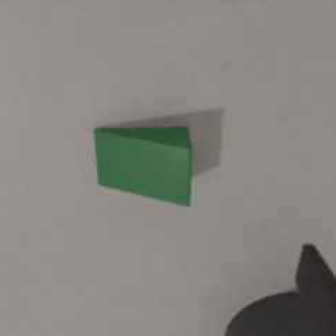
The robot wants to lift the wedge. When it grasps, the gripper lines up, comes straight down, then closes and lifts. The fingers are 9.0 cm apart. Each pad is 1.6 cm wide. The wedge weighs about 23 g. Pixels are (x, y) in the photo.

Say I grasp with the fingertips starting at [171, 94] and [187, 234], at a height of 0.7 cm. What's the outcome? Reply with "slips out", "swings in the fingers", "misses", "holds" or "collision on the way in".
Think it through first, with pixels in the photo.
Way in: clear.
The fingers overlap it by 1.8 cm from their tips.
Width at the pads: 3.6 cm
Once gripped, the pads press on it about 5° from head-on.
Weight: about 23 g
Center of mass: [154, 163], 1.5 cm horizontally from the middle of where it's gripped
The pads can hold that.
Answer: holds
